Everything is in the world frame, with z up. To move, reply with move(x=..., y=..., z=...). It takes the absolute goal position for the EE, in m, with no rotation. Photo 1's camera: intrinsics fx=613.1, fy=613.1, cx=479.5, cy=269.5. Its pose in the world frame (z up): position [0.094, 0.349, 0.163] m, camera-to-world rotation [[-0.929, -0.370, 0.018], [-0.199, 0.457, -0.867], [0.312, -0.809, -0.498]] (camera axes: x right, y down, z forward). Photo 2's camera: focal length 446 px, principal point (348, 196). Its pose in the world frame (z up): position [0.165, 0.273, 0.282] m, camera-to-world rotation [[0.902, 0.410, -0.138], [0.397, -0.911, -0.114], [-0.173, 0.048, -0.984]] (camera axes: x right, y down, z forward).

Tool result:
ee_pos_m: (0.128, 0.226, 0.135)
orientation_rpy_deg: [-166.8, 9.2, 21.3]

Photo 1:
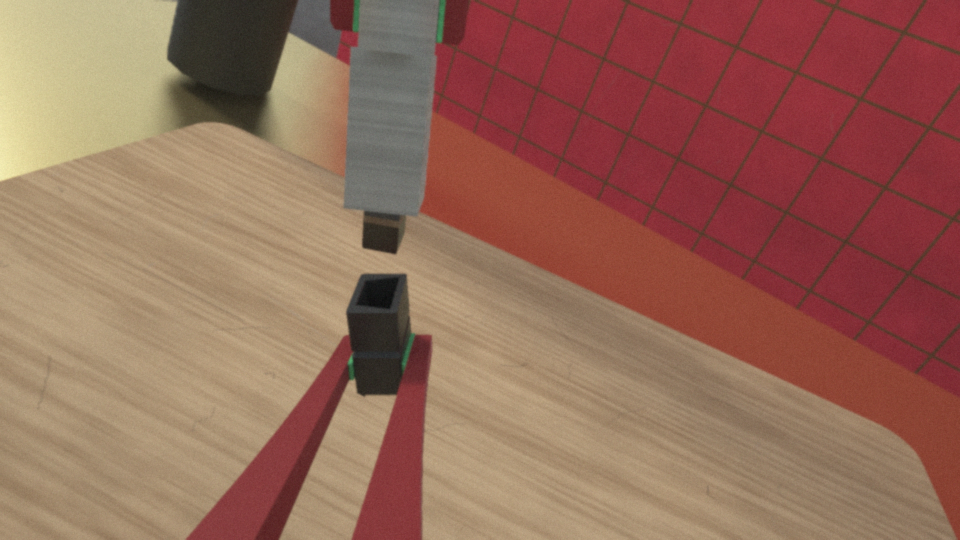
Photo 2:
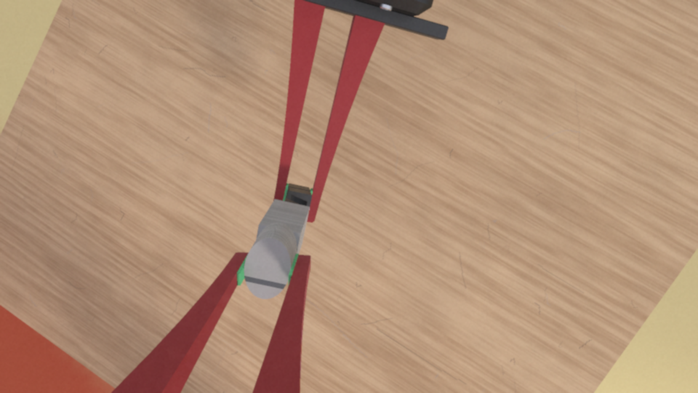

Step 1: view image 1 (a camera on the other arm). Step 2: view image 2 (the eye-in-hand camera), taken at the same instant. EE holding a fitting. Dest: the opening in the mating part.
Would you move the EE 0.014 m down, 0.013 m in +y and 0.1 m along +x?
move(x=0.228, y=0.239, z=0.121)
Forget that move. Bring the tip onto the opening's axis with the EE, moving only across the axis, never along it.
move(x=0.131, y=0.226, z=0.134)
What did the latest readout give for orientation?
[-166.8, 9.2, 21.3]
